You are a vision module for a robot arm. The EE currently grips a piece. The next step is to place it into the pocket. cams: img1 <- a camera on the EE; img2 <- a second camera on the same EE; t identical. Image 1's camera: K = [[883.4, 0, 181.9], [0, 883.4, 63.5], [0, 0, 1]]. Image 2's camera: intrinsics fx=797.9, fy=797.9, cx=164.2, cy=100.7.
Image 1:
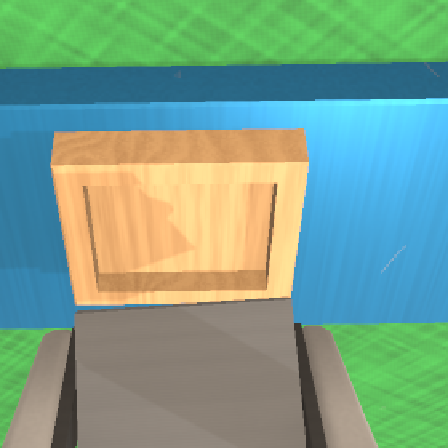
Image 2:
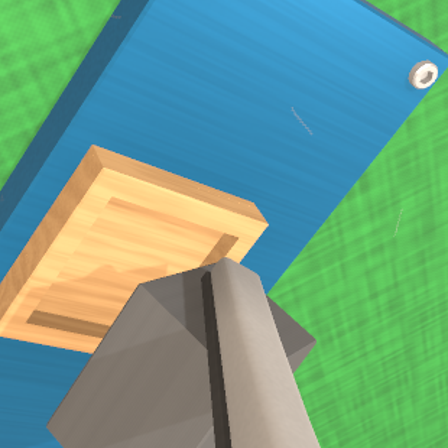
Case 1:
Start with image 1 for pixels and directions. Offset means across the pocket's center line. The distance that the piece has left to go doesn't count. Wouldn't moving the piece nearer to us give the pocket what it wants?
No

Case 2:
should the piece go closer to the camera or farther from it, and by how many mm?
farther from the camera, 5 mm

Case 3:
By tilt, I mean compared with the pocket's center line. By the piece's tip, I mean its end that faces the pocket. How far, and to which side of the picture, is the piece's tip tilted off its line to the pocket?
3° to the left

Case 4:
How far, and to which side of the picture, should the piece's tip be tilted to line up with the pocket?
3° to the right

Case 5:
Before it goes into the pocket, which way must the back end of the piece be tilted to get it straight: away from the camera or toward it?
The back end must be tilted 29° toward the camera.
